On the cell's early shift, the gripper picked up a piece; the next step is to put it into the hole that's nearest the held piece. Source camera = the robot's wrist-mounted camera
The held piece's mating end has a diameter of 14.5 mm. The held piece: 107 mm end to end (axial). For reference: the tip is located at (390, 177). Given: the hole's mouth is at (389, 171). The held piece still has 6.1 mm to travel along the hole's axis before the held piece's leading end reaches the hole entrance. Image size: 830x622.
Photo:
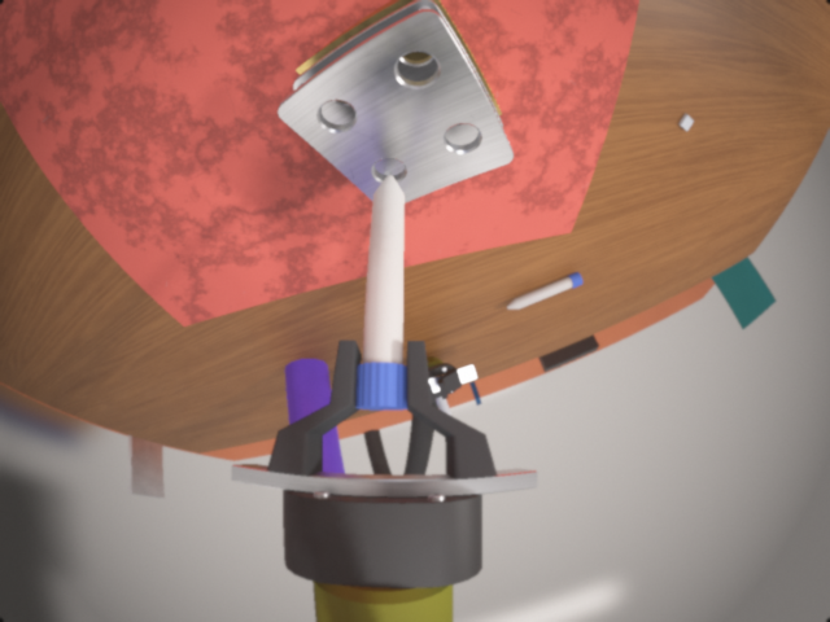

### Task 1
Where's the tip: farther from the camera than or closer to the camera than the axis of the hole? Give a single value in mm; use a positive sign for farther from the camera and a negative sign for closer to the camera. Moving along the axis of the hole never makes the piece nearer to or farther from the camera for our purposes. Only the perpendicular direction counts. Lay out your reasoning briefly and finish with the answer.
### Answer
Tip at (390, 177), hole at (389, 171)
Gap along the axis ≈ 6.1 mm
Pushed straight in, it lands at (390, 170)
Its miss has a component of 1.4 px closer to the camera
Scale that way ≈ 1.46 px/mm
Offset = 1.4 / 1.46 = 1.0 mm
=> -1.0

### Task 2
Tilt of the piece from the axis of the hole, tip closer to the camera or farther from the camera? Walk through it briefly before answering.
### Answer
If it were straight, the piece would be seen about 42° from end-on
It's seen about 44° from end-on
Its tail end leans 44 - 42 = 2° farther from the camera, so its tip points closer to the camera
=> Closer

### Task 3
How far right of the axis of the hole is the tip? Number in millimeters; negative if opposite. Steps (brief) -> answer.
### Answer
Tip at (390, 177), hole at (389, 171)
Gap along the axis ≈ 6.1 mm
Pushed straight in, it lands at (390, 170)
Its miss has a component of 1.2 px right
Scale that way ≈ 1.98 px/mm
Offset = 1.2 / 1.98 = 0.6 mm
=> +0.6

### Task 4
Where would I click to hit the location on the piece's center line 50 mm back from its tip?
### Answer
(385, 264)

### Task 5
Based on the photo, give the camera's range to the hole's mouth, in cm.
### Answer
16.7 cm

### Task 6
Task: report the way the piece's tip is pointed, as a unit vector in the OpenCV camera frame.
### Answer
[-0.01, -0.93, 0.38]

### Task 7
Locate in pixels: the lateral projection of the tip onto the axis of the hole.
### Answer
(388, 179)
